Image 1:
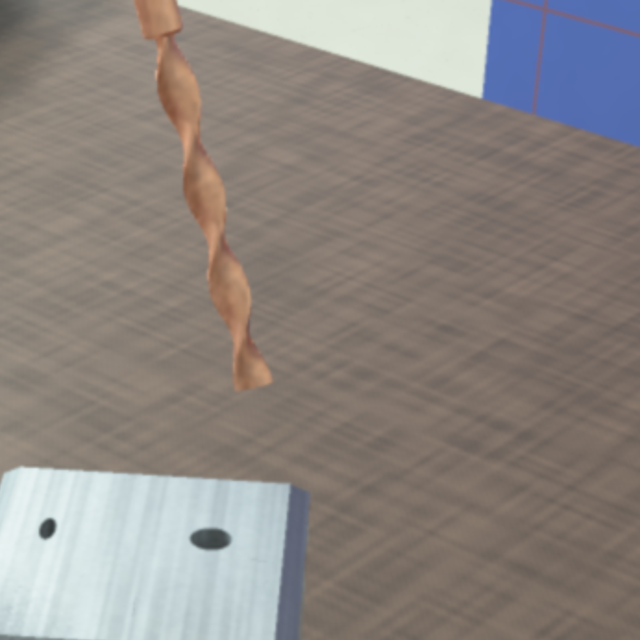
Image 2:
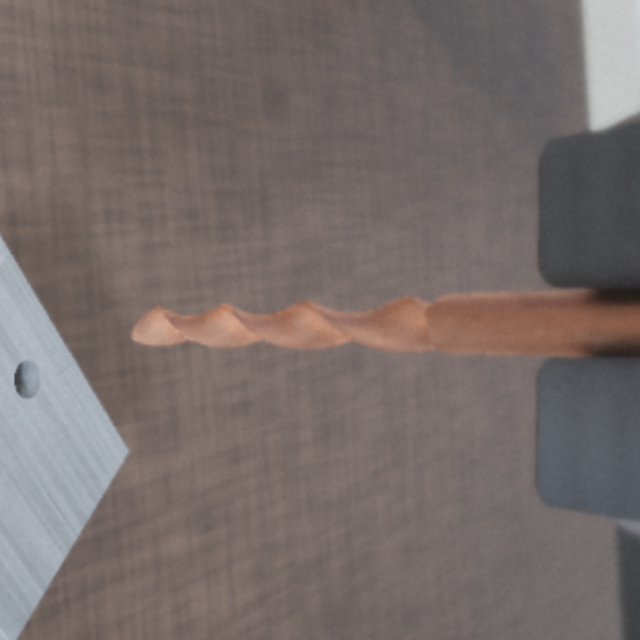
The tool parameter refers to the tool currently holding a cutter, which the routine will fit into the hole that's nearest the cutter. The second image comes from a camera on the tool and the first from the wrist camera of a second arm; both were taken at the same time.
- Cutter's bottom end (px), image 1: (253, 385)
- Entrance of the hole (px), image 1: (210, 539)
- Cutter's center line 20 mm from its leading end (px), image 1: (193, 150)
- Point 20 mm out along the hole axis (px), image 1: (216, 328)
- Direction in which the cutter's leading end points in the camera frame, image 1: [0.24, 0.92, 0.31]
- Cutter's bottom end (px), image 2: (144, 325)
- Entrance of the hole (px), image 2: (27, 379)
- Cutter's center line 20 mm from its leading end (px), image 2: (322, 324)
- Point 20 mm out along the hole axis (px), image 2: (220, 381)
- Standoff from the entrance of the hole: 13 mm
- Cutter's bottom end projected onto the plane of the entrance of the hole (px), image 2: (25, 330)
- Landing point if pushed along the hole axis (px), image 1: (248, 520)

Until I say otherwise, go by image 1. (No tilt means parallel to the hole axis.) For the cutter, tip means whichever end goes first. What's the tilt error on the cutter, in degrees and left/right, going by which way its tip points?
16° right

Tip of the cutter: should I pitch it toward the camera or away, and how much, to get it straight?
Away, 14°

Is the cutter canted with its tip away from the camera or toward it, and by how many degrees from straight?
Tip toward the camera, 14°

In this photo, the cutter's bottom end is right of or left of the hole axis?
Right

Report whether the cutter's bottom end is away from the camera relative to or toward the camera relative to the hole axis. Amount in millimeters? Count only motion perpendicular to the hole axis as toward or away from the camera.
Away, 3 mm

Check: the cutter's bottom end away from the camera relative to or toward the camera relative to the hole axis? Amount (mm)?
Away, 3 mm
